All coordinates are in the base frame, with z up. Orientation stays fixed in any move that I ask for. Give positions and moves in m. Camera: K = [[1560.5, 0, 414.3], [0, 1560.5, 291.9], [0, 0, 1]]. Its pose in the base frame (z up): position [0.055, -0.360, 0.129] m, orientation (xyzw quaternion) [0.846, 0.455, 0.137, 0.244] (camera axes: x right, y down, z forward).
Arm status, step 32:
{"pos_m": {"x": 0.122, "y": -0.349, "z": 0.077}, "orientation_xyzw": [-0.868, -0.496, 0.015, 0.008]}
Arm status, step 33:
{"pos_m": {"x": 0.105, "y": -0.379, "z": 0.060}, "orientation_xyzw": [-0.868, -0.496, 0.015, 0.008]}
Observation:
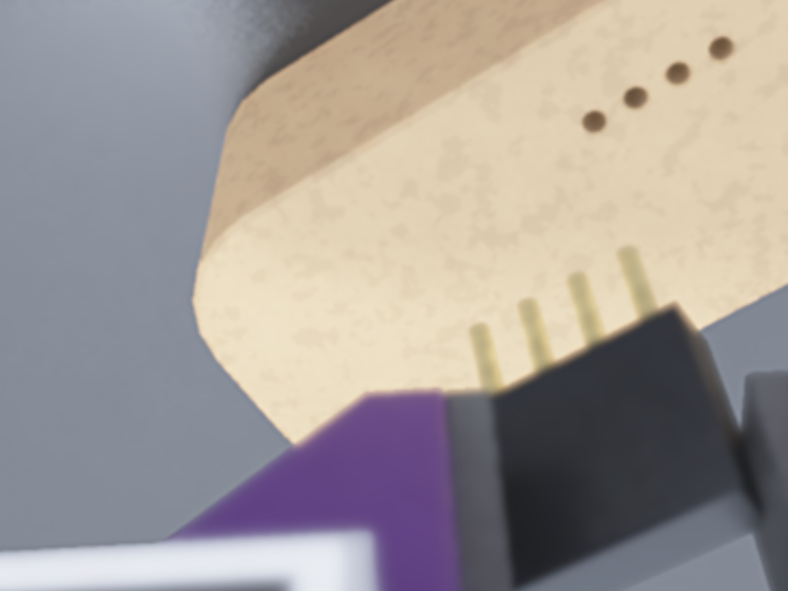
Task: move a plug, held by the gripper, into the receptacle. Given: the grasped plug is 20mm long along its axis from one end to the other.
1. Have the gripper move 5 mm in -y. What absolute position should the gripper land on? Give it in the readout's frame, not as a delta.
{"x": 0.105, "y": -0.384, "z": 0.060}
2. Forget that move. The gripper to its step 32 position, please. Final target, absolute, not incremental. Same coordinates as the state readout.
{"x": 0.122, "y": -0.349, "z": 0.077}
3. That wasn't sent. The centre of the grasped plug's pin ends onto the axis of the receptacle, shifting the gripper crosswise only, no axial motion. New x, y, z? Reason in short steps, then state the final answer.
Now at {"x": 0.105, "y": -0.379, "z": 0.060}
Move by {"x": 0.002, "y": 0.010, "z": 0.000}
x: 0.105 + 0.002 = 0.107
y: -0.379 + 0.010 = -0.369
z: 0.060 + 0.000 = 0.060
=> {"x": 0.107, "y": -0.369, "z": 0.060}
